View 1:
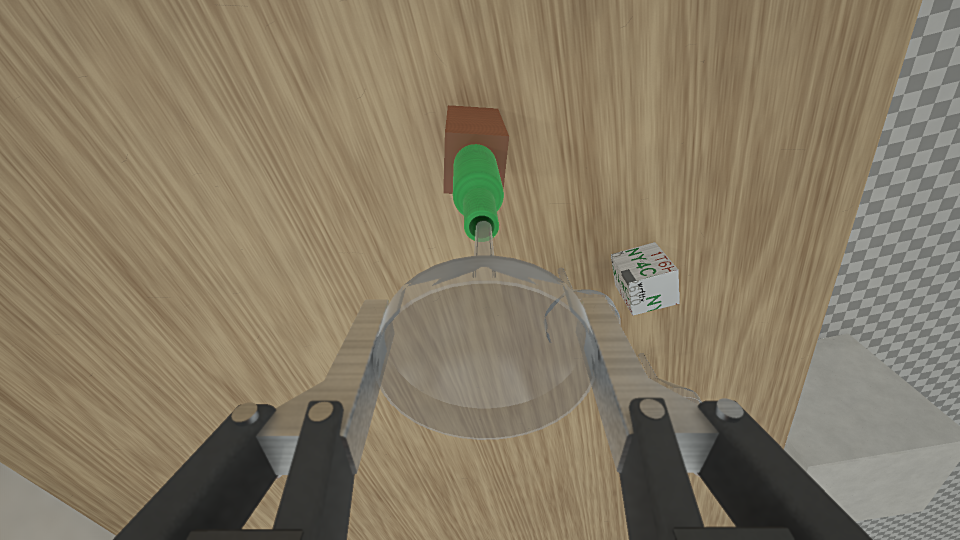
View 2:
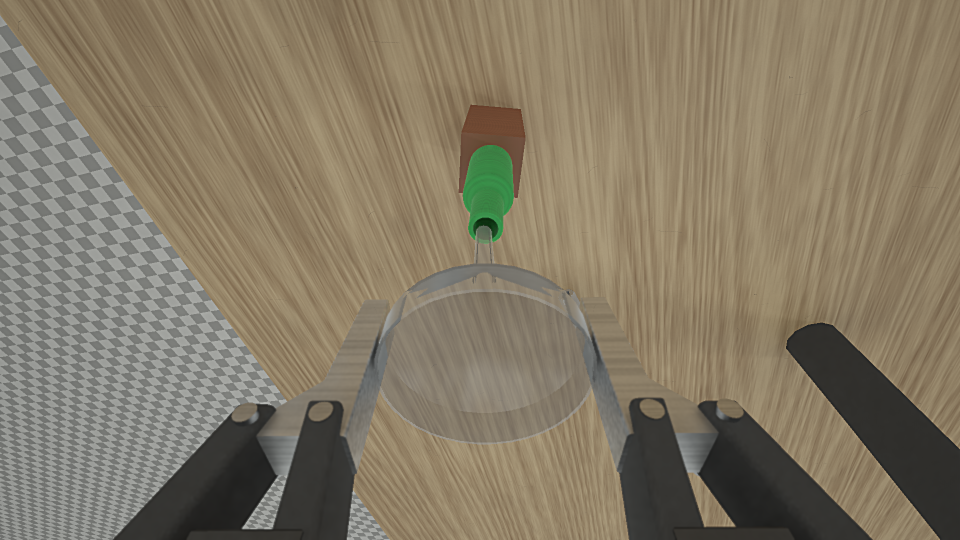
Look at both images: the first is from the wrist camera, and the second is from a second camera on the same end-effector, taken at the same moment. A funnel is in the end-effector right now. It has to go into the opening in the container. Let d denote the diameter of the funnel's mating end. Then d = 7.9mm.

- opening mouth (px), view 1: (481, 227)
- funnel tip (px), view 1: (483, 227)
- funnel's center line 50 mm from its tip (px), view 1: (484, 304)
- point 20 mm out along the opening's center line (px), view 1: (484, 251)
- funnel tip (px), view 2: (483, 232)
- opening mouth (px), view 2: (485, 228)
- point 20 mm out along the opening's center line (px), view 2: (483, 253)
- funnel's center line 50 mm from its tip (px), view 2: (484, 309)
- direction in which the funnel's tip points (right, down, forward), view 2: [0.00, -0.55, 0.84]
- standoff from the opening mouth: 2.0 mm
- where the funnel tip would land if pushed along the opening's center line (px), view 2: (483, 230)
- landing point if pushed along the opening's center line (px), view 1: (483, 225)

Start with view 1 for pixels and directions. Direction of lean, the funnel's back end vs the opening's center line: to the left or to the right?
left

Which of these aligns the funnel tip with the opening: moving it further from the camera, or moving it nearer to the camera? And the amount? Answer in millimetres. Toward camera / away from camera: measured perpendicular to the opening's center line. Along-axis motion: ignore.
further, 0.6 mm

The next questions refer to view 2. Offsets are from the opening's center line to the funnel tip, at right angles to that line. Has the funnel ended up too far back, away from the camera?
Yes

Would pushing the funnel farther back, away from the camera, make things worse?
Yes
